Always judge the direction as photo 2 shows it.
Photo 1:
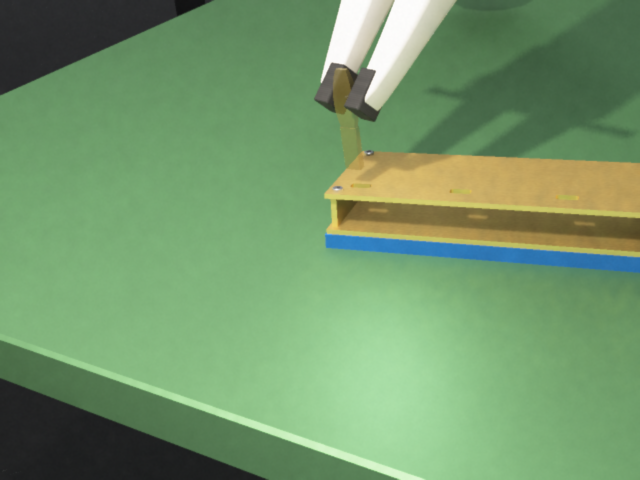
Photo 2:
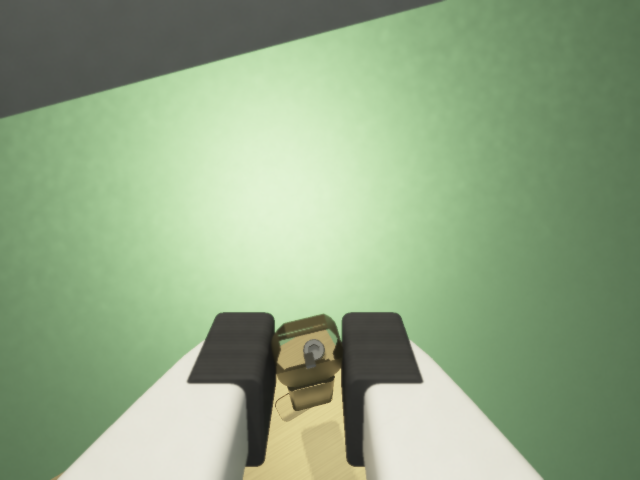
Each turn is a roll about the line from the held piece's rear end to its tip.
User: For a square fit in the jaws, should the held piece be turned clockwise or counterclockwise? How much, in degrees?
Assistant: 14 degrees clockwise

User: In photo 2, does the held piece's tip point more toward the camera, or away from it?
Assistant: away
